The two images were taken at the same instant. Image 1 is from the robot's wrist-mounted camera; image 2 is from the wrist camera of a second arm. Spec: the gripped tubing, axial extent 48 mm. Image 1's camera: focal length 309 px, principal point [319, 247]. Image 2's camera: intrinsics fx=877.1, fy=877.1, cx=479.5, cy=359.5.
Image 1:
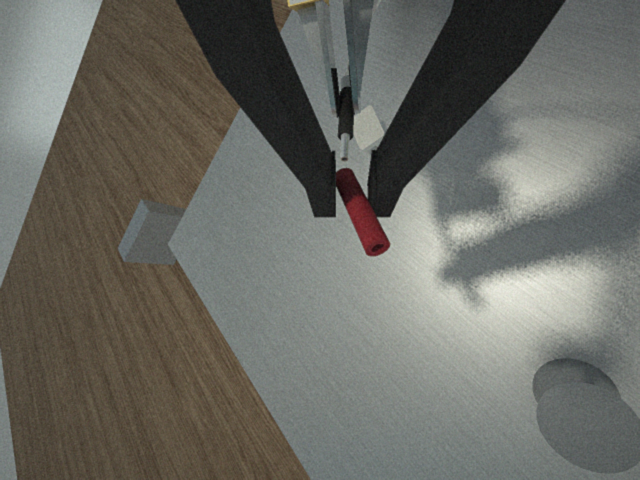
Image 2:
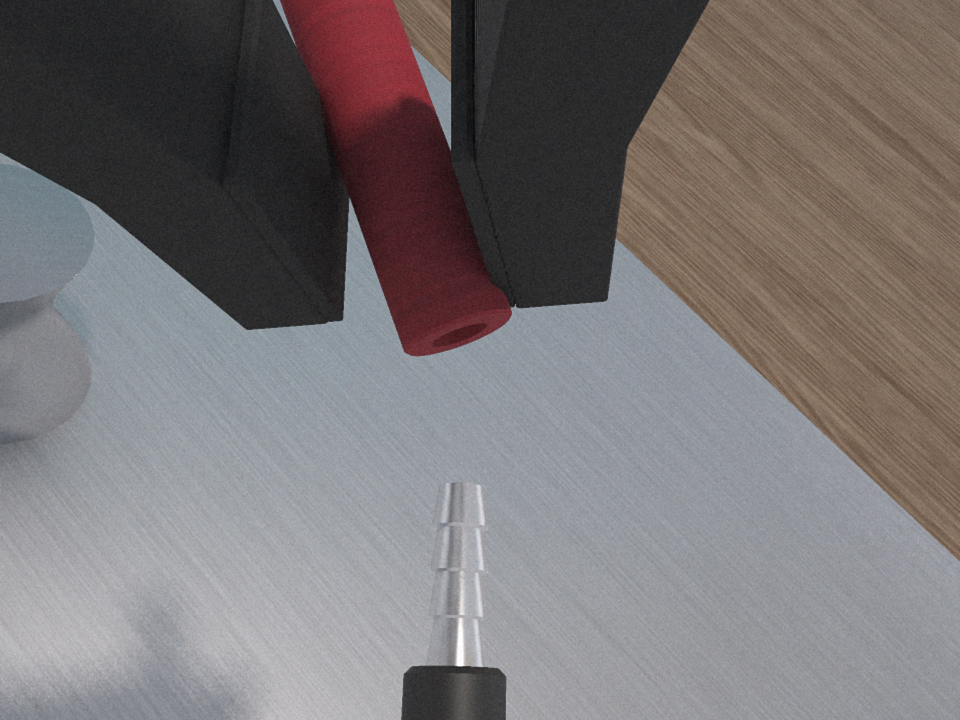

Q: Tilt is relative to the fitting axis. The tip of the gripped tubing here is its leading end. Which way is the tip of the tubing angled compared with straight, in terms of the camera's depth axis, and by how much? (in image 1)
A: Away from the camera, 15°
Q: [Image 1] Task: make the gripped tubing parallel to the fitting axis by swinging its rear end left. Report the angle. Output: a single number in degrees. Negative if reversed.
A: 19
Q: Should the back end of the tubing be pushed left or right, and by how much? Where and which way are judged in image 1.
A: Left, 19°
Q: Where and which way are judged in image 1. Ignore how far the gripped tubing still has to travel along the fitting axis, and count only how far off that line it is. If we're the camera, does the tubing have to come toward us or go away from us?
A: away from us
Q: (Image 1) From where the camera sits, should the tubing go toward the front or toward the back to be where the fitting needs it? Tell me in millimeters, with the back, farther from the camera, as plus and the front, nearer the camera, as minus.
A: +3.5 mm
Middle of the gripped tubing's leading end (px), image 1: [343, 176]
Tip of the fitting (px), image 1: [344, 159]
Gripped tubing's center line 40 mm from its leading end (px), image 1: [371, 233]
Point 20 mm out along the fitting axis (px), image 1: [343, 190]
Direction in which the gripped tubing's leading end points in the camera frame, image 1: [-0.25, -0.76, 0.60]
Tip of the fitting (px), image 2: [460, 487]
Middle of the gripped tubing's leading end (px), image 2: [459, 335]
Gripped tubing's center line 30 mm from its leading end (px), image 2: [358, 61]
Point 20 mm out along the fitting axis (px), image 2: [466, 292]
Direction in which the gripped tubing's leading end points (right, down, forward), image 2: [0.34, 0.92, -0.18]
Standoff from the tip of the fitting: 13.8 mm
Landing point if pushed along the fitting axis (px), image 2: [454, 478]
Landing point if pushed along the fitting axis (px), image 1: [344, 154]
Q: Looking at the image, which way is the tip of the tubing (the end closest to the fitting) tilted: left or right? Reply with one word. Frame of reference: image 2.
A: right
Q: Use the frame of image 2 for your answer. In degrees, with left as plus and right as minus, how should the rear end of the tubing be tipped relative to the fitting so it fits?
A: -21°
